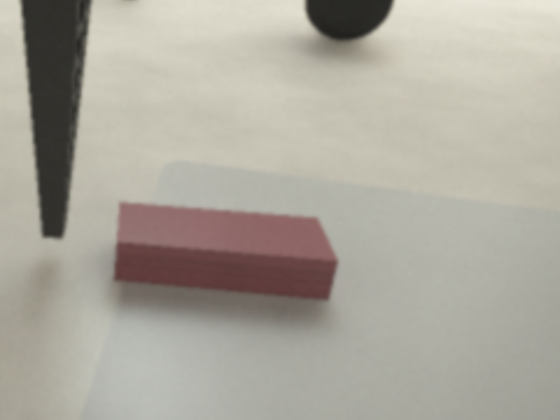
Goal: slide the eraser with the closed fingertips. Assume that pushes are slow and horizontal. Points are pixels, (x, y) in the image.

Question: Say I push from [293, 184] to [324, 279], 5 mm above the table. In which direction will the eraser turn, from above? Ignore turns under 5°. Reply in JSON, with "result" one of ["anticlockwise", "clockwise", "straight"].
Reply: {"result": "clockwise"}
